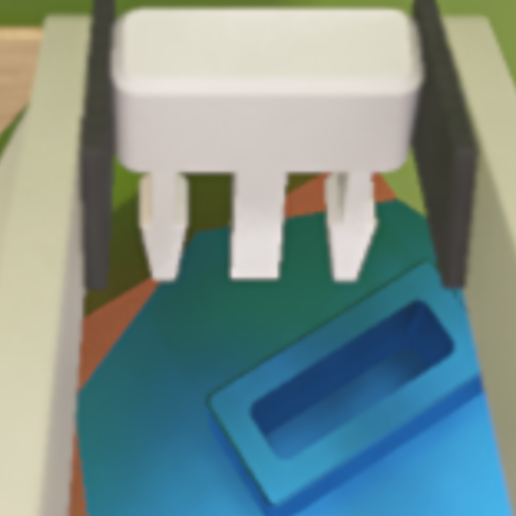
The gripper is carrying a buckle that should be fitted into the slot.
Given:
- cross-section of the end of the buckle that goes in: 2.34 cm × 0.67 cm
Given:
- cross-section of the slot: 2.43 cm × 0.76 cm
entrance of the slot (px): [352, 378]
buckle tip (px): [253, 252]
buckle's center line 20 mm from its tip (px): [260, 142]
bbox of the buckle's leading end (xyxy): [152, 225, 356, 280]
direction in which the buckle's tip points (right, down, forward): [0.00, 0.65, 0.76]
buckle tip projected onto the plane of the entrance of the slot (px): [256, 310]

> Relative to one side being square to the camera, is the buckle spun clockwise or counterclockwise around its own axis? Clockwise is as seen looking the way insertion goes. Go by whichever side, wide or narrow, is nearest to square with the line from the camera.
counterclockwise

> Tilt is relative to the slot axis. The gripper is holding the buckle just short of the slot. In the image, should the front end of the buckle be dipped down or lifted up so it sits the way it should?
up

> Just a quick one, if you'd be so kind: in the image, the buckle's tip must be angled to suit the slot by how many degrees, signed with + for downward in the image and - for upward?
-13°

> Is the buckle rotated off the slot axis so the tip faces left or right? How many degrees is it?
3° left

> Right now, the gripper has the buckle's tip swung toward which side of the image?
Left

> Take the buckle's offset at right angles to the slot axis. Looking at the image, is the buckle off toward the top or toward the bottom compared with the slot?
It's off toward the top of the image.

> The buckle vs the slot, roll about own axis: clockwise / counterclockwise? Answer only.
clockwise
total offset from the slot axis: 13 mm
